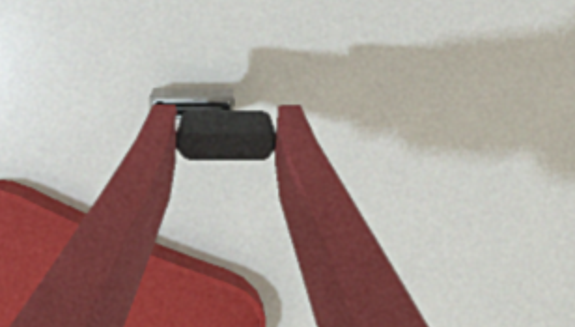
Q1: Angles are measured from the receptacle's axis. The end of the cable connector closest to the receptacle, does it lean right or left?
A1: It leans right.
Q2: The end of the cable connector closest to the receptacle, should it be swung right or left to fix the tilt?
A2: It should be swung left.
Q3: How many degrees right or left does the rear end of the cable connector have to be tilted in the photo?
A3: 2.2° right.
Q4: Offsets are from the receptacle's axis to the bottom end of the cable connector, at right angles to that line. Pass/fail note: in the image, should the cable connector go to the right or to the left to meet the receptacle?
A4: To the left
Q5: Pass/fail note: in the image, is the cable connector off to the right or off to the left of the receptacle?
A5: Off to the right
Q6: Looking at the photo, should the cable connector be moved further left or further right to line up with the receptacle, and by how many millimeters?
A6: Further left, 11.4 mm
